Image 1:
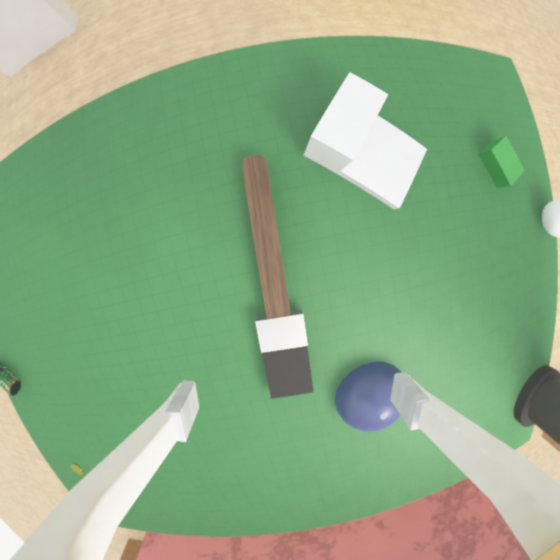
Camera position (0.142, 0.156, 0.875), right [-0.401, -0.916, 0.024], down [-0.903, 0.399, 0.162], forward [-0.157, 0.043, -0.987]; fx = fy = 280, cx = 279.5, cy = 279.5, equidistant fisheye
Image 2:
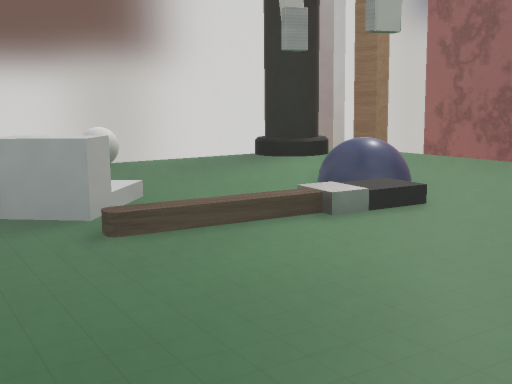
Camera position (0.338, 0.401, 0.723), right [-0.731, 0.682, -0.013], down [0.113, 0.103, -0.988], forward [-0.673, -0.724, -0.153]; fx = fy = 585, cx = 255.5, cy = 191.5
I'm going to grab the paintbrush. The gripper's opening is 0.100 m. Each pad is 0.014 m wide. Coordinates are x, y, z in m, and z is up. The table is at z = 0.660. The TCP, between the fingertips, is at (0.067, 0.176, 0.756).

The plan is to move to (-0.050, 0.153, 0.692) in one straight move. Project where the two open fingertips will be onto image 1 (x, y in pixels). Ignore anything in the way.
(309, 448) and (415, 433)

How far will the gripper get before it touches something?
All the way

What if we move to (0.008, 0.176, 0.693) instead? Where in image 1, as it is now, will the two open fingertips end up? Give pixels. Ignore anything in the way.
(254, 410) and (379, 402)

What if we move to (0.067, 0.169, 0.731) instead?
(218, 368) and (387, 361)

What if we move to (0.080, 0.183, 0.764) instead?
(169, 384) and (379, 380)

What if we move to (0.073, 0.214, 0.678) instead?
(177, 350) and (305, 350)
